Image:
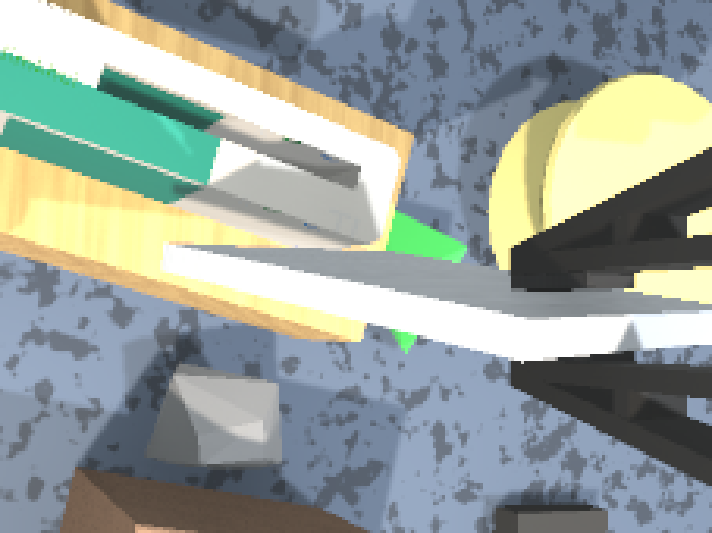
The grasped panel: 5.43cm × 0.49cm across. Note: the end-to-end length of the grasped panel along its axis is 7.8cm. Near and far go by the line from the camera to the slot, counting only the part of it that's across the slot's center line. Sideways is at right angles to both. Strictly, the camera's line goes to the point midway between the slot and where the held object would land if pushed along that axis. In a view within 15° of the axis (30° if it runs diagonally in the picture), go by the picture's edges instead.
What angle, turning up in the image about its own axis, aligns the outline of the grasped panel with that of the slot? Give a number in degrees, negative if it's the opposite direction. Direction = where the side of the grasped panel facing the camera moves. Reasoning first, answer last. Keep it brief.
Across its leading end, its midline runs from (286, 272) to (288, 247)
Matched to the slot, that would run from (283, 271) to (291, 247)
So it's rolled about 16° down in the image
Final answer: 16
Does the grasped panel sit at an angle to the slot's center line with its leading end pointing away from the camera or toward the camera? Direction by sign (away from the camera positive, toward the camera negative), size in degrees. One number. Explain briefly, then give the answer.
Leading end at (287, 259)
50 mm back along its center line: (488, 299)
If it were straight, that would be at (416, 240)
The difference has a component of 59.9 px away from the camera
At about 5.85 px/mm, that's 59.9 / 5.85 = 10.2 mm
Its tail end leans asin(10.2 / 50) = 12° that way, so its leading end points toward the camera
Final answer: -12
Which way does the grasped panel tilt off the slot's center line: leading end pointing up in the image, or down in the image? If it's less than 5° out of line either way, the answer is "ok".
up
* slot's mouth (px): (238, 130)
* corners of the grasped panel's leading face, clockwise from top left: (162, 242), (389, 250), (387, 273), (161, 270)
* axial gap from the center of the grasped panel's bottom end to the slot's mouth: 9.1 mm
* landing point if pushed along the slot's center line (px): (270, 262)
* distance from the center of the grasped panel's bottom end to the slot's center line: 26.7 mm
